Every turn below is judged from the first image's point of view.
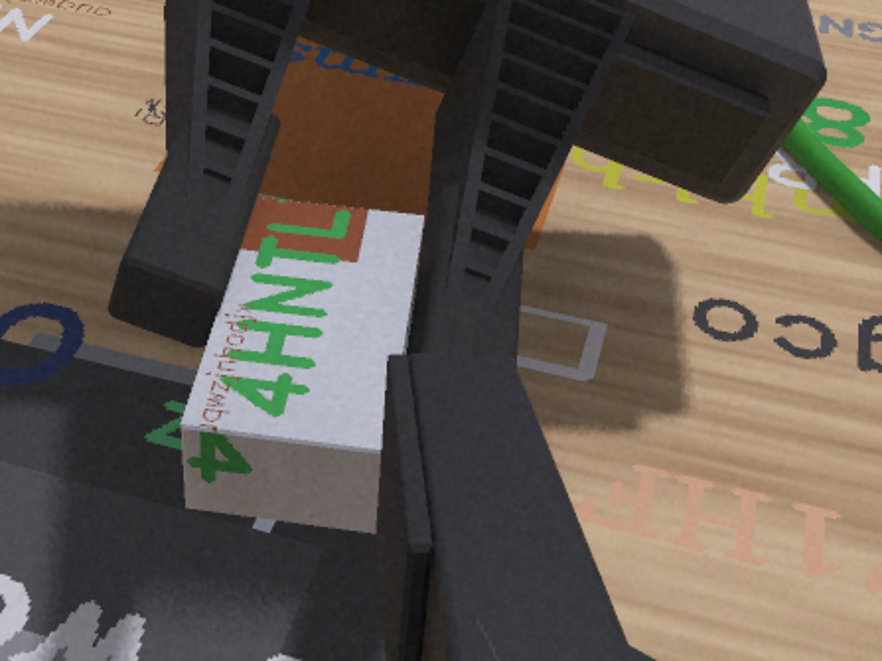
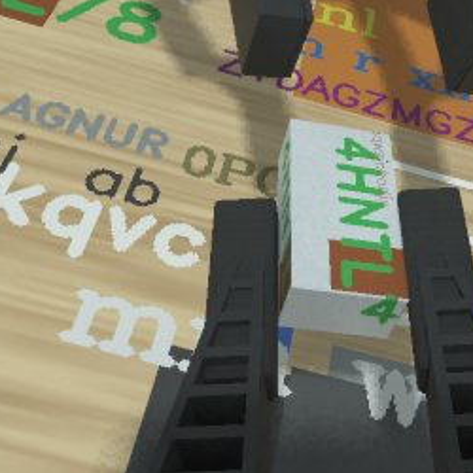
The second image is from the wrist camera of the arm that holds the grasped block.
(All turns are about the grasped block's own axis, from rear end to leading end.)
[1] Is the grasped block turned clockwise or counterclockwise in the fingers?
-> Counterclockwise
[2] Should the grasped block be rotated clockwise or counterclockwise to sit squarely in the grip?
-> Clockwise
